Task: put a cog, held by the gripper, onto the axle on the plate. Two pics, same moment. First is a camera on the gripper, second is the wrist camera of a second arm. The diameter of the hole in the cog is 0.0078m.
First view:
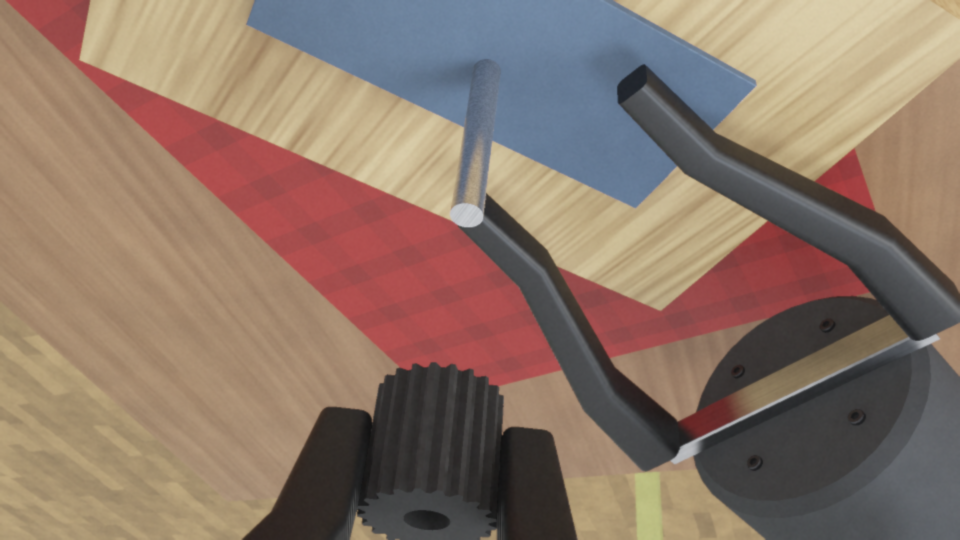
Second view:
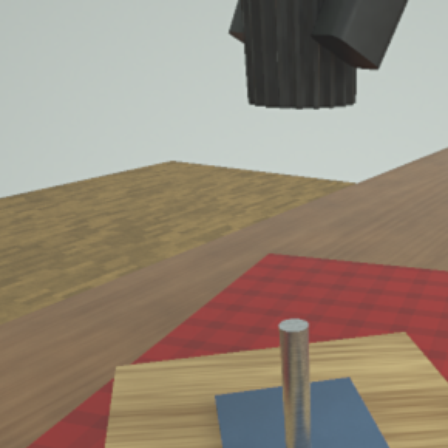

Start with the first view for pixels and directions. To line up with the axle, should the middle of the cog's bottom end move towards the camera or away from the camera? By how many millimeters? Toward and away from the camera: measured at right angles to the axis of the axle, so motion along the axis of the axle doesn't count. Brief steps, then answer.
The first view: leading end at [440, 397], axle at [466, 215]
The second view: leading end at [302, 102], axle at [293, 325]
Let g be the gap along the axis, d the offset away from the first view's camera, and s the offset to the right in the first view
s ≈ 0.0 mm
In the first view it looks 33.4 mm out along the axis: 0.71 g + 0.7 d = 33.4
In the second view it looks 47.4 mm out along the axis: 0.9 g - 0.22 d - 0.36 s = 47.4
Solving: g = 51.5 mm, d = -4.6 mm
So: away, 4.6 mm

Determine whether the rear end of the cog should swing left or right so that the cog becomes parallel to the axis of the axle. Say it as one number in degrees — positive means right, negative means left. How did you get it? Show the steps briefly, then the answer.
Leading end at [440, 397]
20 mm back along its center line: [429, 501]
If it were straight, that would be at [426, 500]
The difference has a component of 2.6 px right
At about 6.02 px/mm, that's 2.6 / 6.02 = 0.4 mm
Its rear end leans asin(0.4 / 20) = 1° that way, so its leading end points left
So: -1

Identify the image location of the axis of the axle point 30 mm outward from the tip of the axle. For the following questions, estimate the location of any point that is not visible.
[451, 320]

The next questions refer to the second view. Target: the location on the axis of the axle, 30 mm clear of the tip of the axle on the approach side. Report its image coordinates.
[288, 206]

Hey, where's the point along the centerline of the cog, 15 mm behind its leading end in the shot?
[300, 20]

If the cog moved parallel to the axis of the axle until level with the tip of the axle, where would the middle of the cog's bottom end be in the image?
[308, 320]

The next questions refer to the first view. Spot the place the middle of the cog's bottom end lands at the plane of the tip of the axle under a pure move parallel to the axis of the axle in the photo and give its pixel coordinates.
[468, 201]
